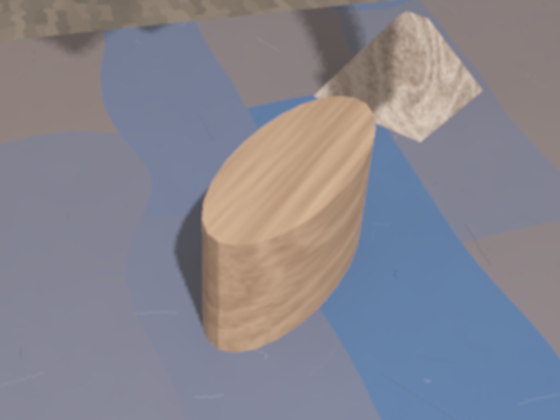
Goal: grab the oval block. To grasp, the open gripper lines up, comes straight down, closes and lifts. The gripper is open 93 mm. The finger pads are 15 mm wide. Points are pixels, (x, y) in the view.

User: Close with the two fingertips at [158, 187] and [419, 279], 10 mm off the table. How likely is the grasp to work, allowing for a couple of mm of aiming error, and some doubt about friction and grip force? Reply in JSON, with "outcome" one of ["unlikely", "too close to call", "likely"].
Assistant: {"outcome": "likely"}
